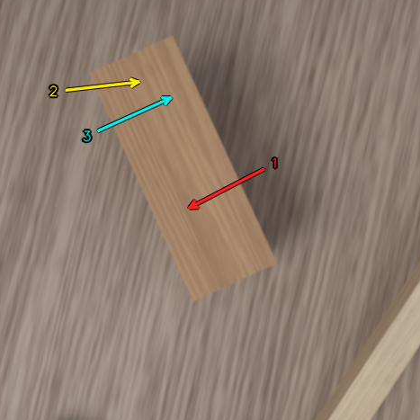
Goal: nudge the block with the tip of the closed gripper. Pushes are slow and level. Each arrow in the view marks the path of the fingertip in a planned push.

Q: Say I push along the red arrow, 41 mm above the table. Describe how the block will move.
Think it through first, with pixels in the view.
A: The push goes from [263, 169] to [189, 207].
In the view, it goes mostly left.
The center of mass is at [187, 174].
The push's line passes below the center of mass.
Pushing left, below the center of mass, turns it clockwise.
Answer: It slides, and turns clockwise by about 35° (seen from above).
